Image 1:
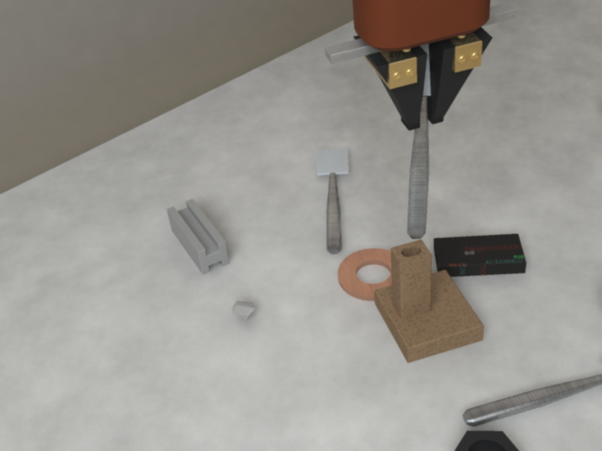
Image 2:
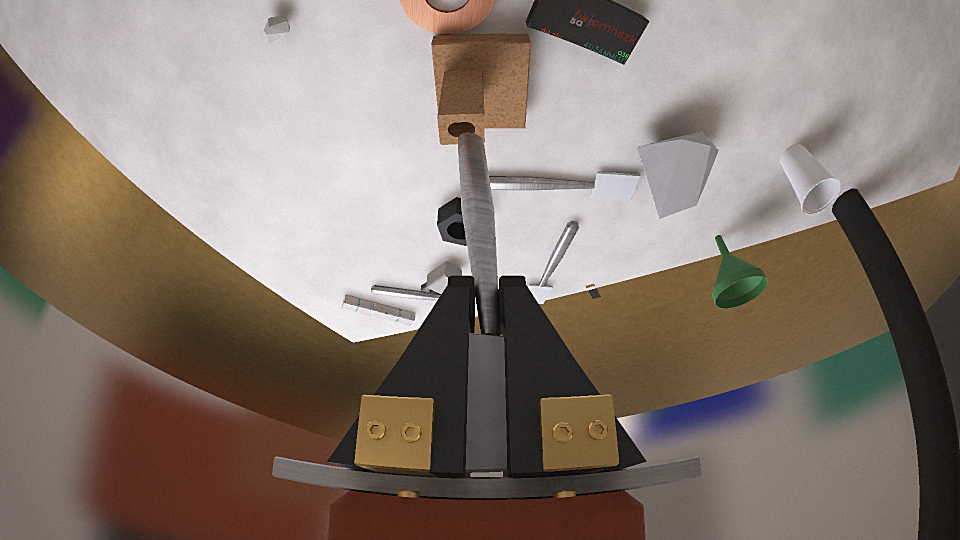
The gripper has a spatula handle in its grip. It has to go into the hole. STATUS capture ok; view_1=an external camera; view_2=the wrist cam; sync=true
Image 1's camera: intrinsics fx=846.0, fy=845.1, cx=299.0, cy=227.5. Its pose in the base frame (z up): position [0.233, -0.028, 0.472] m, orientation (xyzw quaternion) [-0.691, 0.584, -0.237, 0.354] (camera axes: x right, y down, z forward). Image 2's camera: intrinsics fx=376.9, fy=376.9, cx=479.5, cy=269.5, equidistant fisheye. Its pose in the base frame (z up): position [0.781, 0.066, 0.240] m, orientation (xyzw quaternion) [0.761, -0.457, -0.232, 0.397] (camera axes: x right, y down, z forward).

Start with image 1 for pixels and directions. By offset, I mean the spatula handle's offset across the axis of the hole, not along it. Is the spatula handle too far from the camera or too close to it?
Too far from the camera, by 4 mm.
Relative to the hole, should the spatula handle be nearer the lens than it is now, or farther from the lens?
Nearer
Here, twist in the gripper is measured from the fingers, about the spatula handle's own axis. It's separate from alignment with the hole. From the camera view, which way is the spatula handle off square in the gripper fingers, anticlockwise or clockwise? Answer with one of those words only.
clockwise
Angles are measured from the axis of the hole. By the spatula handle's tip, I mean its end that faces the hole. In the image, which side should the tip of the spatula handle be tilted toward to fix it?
Right
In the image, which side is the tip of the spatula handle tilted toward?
Left
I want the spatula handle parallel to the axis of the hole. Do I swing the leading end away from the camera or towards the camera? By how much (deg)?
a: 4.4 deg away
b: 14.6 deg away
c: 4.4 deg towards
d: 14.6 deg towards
a
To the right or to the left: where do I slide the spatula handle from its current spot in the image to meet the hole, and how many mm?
To the left, 3 mm
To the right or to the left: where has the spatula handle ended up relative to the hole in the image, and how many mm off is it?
To the right, 3 mm
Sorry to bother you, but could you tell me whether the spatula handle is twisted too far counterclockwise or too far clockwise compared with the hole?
Clockwise
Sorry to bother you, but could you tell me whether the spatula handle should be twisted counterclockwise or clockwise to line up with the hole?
Counterclockwise
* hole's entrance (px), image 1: [411, 251]
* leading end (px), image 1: [416, 237]
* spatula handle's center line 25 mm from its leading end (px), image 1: [417, 207]
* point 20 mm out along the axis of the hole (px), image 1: [411, 230]
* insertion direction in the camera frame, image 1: [0.09, 0.77, 0.64]
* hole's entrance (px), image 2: [461, 129]
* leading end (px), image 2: [470, 136]
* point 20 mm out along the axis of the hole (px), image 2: [460, 152]
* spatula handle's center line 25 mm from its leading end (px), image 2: [473, 165]
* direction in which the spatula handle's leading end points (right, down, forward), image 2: [-0.07, -0.78, 0.62]
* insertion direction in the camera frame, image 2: [-0.01, -0.82, 0.58]
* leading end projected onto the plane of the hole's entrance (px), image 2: [470, 125]
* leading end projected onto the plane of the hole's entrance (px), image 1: [416, 248]
